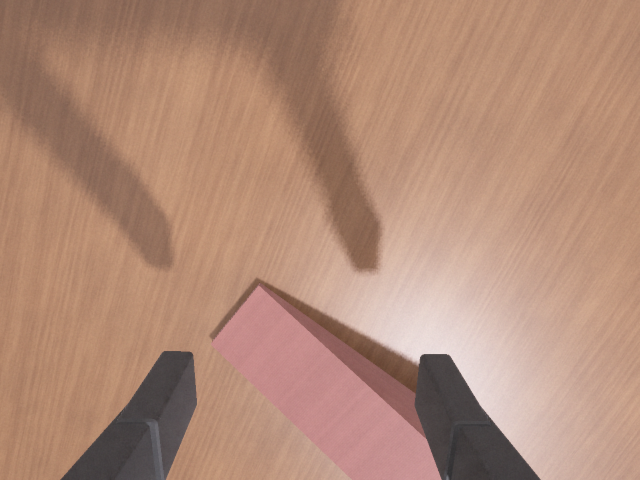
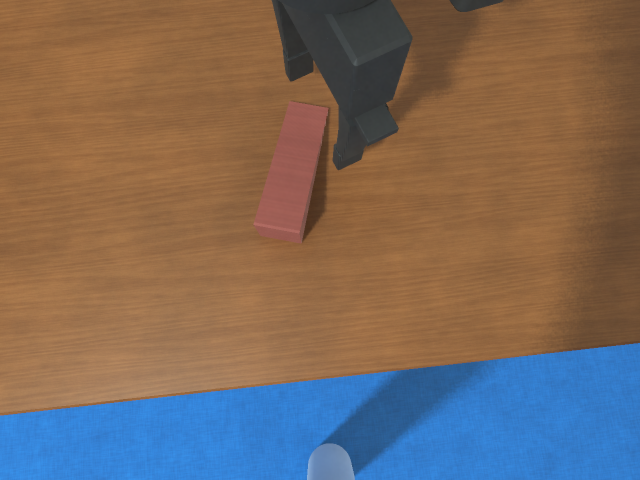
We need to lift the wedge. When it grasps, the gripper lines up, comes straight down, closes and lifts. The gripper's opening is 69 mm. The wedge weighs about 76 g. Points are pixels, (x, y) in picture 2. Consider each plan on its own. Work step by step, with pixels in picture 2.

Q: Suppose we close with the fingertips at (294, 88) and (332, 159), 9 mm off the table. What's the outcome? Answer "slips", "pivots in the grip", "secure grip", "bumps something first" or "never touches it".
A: Way in: clear.
The fingers overlap it by 8 mm from their tips.
They meet a corner or a slope.
That's too steep for friction to hold.
Answer: slips

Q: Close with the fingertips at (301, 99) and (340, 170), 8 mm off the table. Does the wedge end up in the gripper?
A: Way in: clear.
The fingers overlap it by 8 mm from their tips.
They meet a corner or a slope.
That's too steep for friction to hold.
Answer: No.

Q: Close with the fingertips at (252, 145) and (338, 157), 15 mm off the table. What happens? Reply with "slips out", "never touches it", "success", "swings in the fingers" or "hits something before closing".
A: Way in: clear.
The fingers overlap it by 6 mm from their tips.
Width at the pads: 33 mm
Once gripped, the pads press on it head-on.
Weight: about 76 g
Center of mass: (290, 185), 27 mm horizontally from the middle of where it's gripped
The pads can hold that.
Answer: success

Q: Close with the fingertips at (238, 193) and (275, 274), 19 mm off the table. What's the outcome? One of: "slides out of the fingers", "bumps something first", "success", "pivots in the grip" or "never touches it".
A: Way in: clear.
The fingers overlap it by 21 mm from their tips.
They meet a corner or a slope.
That's too steep for friction to hold.
Answer: slides out of the fingers

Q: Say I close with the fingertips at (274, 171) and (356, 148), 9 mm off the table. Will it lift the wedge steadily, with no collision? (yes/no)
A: Way in: a finger hits the wedge at (267, 177).
Answer: no

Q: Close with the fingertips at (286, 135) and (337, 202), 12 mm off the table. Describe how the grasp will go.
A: Way in: a finger hits the wedge at (278, 138).
Answer: A finger hits the wedge on the way in.
